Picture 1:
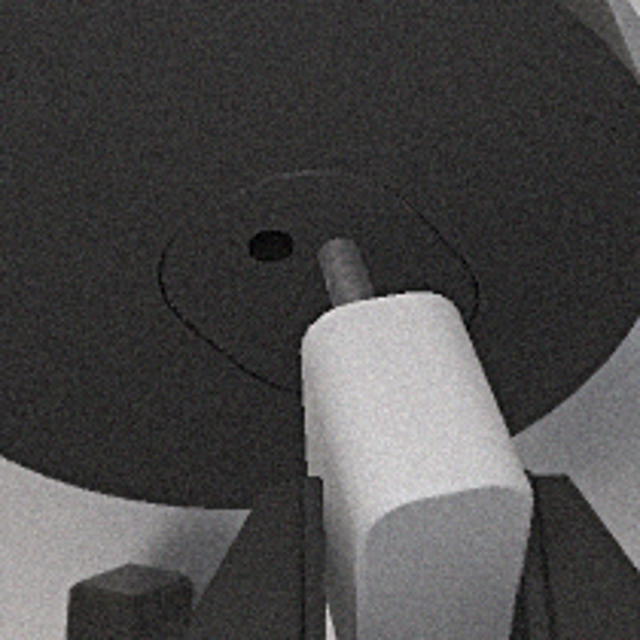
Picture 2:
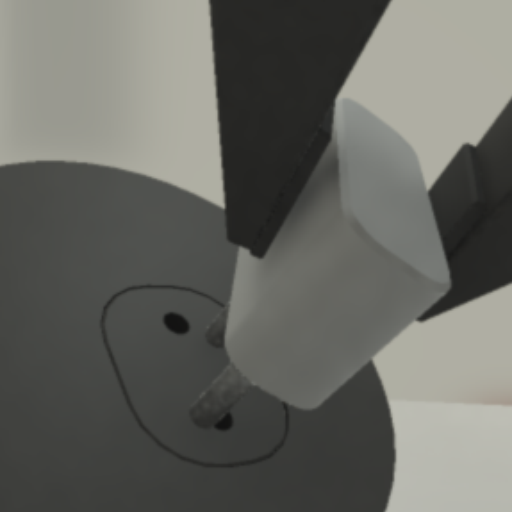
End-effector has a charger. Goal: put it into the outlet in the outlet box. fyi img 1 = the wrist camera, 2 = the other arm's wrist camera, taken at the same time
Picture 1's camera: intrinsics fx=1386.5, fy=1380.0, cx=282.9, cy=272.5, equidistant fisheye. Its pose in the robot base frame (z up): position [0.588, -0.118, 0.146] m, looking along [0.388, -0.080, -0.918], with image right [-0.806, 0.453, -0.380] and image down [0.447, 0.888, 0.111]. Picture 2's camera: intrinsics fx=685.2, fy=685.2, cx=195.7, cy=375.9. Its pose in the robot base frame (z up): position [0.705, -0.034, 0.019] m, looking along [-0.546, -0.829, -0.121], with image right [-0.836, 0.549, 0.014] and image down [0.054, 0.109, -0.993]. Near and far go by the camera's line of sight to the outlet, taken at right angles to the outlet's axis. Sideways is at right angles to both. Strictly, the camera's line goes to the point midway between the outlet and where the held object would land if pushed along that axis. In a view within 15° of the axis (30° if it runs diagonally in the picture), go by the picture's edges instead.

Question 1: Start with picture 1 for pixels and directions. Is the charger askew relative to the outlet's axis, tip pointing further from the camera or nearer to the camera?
further
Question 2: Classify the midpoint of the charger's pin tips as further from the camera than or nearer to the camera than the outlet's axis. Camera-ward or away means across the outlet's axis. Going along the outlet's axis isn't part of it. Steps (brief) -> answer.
Picture 1: tip at (339, 315), outlet at (323, 293)
Picture 2: tip at (207, 376), outlet at (196, 368)
Let g be the gap along the axis, d the offset away from picture 1's camera, and s the offset to the right in picture 1
s ≈ 1.4 mm
In picture 1 it looks 2.7 mm out along the axis: 0.74 g + 0.67 d = 2.7
In picture 2 it looks -0.1 mm out along the axis: 0.73 g - 0.65 d + 0.22 s = -0.1
Solving: g = 1.5 mm, d = 2.3 mm
Final answer: further
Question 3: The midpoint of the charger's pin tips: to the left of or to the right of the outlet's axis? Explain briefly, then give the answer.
Tip at (339, 315), outlet at (323, 293)
Gap along the axis ≈ 1.5 mm
Pushed straight in, it lands at (337, 305)
Its miss has a component of 13.0 px to the right
Scale that way ≈ 9.2 px/mm
Offset = 13.0 / 9.2 = 1.4 mm
Final answer: right
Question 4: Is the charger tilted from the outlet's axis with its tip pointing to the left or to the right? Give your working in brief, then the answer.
Tip at (339, 315)
30 mm back along its center line: (409, 531)
If it were straight, that would be at (370, 550)
The difference has a component of 40.3 px to the right
At about 10.56 px/mm, that's 40.3 / 10.56 = 3.8 mm
Its rear end leans asin(3.8 / 30) = 7° that way, so its tip points to the left
Final answer: left
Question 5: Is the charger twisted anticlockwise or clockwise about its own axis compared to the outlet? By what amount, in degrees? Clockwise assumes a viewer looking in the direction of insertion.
34 degrees clockwise
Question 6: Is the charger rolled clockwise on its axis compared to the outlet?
yes
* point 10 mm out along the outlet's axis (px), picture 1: (332, 364)
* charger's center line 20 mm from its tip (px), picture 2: (284, 292)
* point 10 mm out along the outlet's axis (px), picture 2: (224, 328)
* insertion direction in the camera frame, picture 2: [-0.41, 0.59, 0.69]
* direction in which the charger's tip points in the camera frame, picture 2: [-0.53, 0.59, 0.61]
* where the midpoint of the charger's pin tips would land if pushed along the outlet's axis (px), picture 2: (203, 382)
